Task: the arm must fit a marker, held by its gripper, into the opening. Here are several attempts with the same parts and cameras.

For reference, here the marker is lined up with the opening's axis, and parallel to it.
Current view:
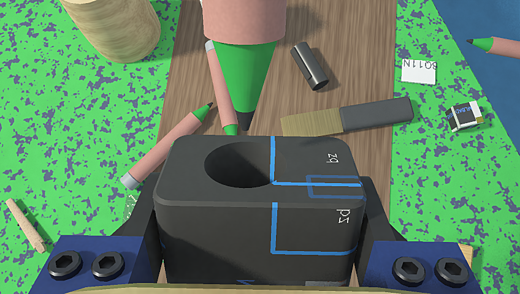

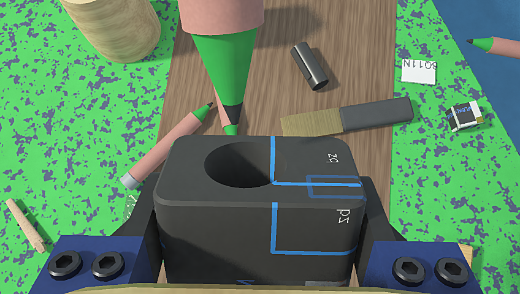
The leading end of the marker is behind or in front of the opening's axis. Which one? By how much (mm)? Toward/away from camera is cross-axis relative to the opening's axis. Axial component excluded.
in front, 0.4 mm

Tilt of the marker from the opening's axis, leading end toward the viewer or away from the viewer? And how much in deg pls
toward, 1 deg
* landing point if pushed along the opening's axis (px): (235, 163)

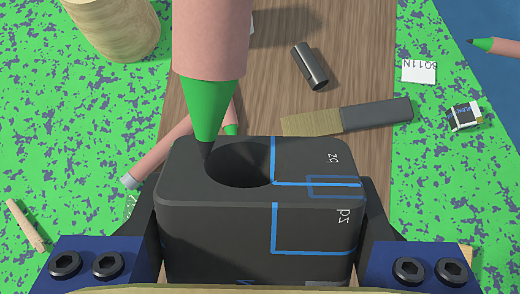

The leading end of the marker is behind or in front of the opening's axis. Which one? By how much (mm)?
behind, 2.5 mm

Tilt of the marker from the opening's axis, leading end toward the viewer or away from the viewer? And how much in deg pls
toward, 5 deg
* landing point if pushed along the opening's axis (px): (204, 158)

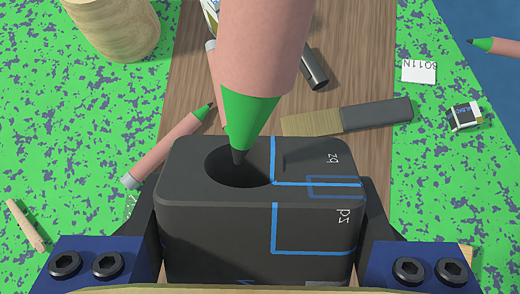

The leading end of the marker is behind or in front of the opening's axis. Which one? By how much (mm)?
in front, 4.1 mm

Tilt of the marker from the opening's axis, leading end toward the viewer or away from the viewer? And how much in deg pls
away, 5 deg
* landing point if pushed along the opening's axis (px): (237, 173)

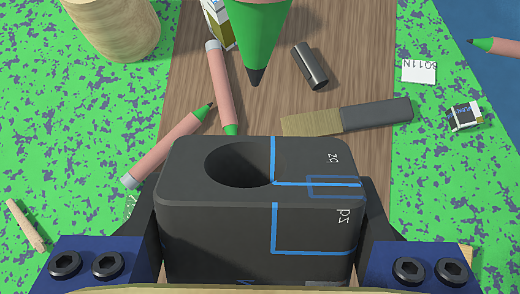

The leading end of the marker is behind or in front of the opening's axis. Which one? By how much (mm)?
in front, 1.4 mm

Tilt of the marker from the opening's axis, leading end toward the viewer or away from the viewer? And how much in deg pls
away, 16 deg
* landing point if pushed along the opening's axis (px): (254, 166)

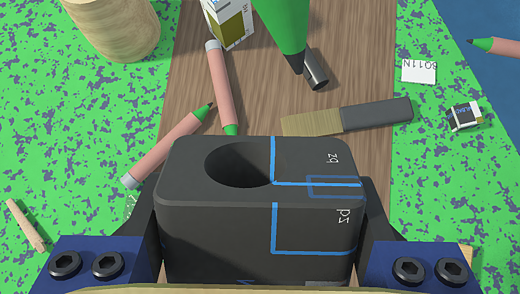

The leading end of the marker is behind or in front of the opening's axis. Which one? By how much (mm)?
in front, 2.4 mm

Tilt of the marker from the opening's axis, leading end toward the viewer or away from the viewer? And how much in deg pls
away, 9 deg
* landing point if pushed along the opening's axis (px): (292, 170)

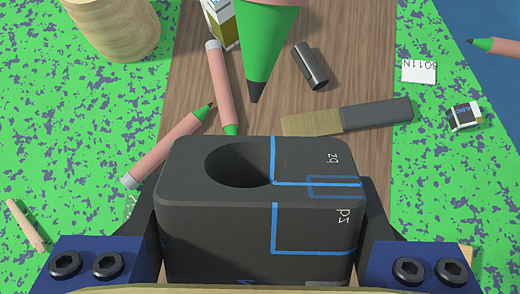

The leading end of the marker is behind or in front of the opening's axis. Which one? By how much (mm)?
behind, 0.8 mm

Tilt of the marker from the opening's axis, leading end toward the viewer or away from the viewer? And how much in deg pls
toward, 3 deg
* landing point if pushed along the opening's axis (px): (253, 160)
